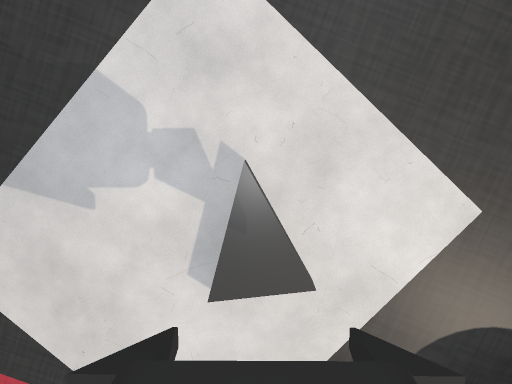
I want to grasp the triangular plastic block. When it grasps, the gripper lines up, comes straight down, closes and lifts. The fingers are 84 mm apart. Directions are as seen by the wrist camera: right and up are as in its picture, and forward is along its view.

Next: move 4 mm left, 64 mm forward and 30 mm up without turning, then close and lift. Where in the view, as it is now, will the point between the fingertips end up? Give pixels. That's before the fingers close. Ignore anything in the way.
(255, 252)

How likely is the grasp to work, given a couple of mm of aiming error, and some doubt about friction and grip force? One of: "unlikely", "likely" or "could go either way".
could go either way
